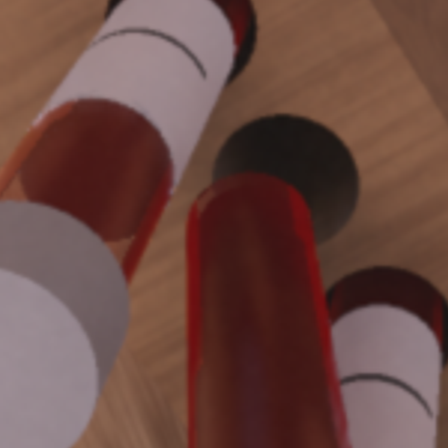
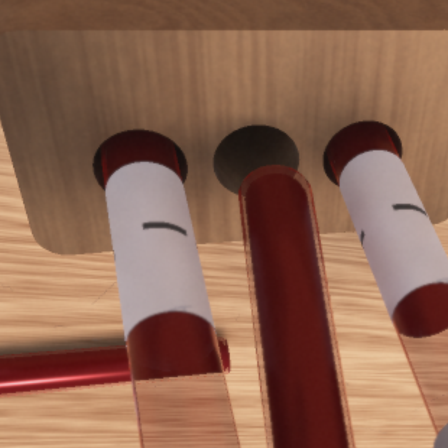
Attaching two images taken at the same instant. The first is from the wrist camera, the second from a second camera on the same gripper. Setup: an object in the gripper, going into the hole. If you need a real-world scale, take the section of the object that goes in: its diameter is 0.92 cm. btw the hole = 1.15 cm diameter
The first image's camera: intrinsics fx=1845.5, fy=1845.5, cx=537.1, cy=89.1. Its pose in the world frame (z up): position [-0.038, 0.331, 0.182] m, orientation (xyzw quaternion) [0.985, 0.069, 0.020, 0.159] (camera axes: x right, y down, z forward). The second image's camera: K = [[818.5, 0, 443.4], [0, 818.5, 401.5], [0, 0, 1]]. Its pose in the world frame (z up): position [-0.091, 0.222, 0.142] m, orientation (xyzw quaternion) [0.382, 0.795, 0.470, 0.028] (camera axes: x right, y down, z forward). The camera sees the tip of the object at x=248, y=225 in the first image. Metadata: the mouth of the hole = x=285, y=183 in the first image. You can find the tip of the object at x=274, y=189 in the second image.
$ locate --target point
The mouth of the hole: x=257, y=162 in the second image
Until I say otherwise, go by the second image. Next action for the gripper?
Swing the object's back end 7° to the right and 6° nearer to the camera, pivoting on its tip. Move the object 0.0012 m to the left and 0.0015 m further from the camera. Then push it straight in.
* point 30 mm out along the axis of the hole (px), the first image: x=231, y=359
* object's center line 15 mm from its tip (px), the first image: x=256, y=314
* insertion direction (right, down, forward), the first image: [-0.02, -0.32, 0.95]
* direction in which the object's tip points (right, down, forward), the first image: [-0.18, -0.32, 0.93]
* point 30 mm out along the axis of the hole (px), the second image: x=306, y=322
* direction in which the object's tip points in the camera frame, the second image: [-0.20, -0.86, 0.47]
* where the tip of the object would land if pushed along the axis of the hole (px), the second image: x=262, y=151
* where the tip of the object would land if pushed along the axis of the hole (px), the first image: x=262, y=185
